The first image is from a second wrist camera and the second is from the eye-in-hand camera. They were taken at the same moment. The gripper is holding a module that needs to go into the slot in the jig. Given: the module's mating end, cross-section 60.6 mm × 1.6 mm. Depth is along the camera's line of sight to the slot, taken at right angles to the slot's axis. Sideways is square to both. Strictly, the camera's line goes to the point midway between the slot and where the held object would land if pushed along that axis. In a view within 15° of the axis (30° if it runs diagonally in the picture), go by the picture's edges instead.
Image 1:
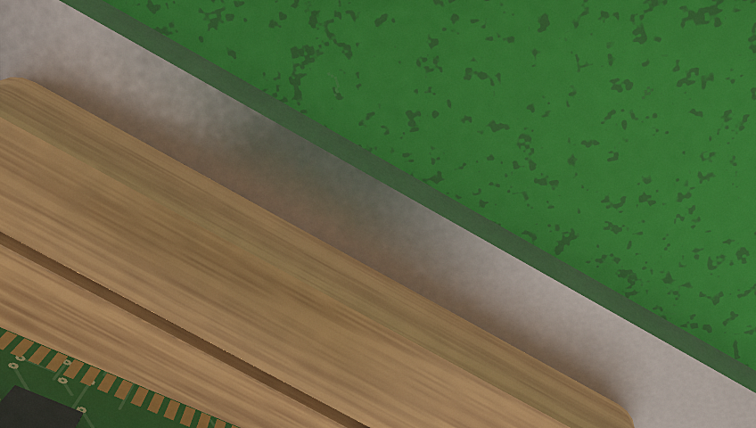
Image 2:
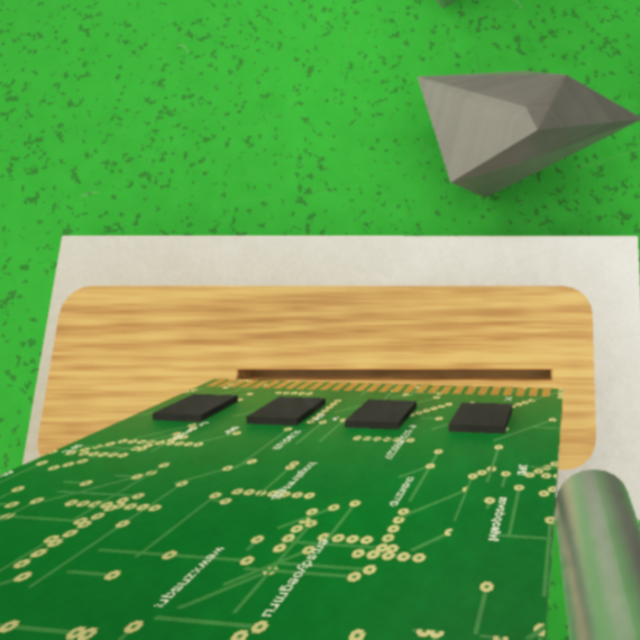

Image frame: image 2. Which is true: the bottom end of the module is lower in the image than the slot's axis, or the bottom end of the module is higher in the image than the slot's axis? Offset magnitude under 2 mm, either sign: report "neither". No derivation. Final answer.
neither
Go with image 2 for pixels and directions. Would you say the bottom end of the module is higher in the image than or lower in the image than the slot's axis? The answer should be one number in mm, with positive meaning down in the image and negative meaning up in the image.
+1
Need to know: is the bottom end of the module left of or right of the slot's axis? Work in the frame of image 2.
right
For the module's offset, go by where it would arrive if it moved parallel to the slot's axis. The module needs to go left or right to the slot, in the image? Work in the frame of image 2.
Left
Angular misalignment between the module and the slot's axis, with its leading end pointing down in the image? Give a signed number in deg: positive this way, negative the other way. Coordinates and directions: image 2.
-13
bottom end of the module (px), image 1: (124, 384)
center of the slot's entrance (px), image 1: (175, 331)
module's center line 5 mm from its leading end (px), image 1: (110, 407)
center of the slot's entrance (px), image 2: (394, 374)
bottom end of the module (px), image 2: (381, 387)
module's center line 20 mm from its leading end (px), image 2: (321, 441)
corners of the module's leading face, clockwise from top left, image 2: (220, 378), (556, 387), (557, 397), (220, 387)
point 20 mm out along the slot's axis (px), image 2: (364, 384)
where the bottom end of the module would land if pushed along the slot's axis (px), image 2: (399, 380)
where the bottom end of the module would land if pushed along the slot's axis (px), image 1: (171, 322)
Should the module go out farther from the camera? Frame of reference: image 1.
Yes
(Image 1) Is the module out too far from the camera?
No
